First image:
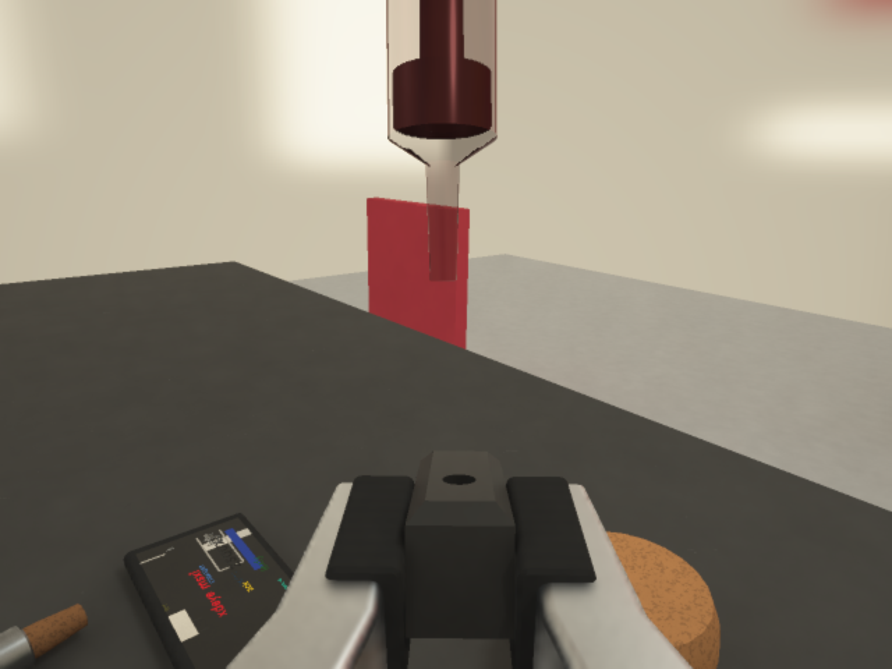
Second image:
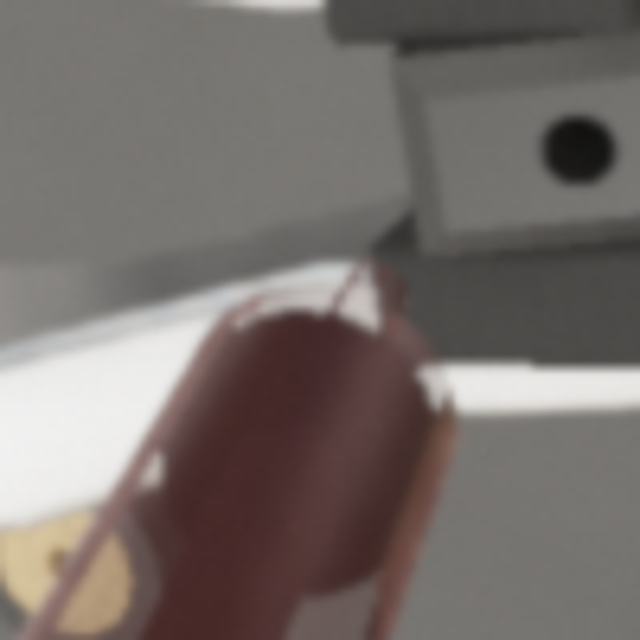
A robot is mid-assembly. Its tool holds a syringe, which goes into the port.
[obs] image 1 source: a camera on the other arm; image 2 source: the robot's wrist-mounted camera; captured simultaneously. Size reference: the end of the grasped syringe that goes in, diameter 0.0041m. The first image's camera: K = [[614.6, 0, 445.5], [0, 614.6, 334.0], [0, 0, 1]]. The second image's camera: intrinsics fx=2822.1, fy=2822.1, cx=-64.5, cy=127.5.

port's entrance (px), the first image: (459, 479)
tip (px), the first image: (443, 280)
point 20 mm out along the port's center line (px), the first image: (459, 332)
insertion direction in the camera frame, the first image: [0.00, 1.00, 0.07]
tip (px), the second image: (376, 289)
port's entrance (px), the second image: (578, 150)
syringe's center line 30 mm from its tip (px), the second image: (261, 534)
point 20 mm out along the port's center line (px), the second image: (539, 266)
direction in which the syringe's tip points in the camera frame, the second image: [0.30, -0.30, 0.91]
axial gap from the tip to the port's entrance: 27 mm
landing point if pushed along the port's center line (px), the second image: (450, 133)
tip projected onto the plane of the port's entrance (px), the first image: (443, 497)
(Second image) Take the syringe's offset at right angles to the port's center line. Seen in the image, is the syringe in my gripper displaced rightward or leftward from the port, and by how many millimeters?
Leftward, 7 mm
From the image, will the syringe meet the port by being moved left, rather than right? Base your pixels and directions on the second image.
No
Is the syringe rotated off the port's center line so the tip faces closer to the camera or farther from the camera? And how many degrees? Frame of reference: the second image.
farther, 0.5°
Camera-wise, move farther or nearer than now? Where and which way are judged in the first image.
Farther
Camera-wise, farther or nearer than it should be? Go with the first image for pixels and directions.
Nearer
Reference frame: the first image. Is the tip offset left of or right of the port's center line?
left
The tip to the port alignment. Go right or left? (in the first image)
right
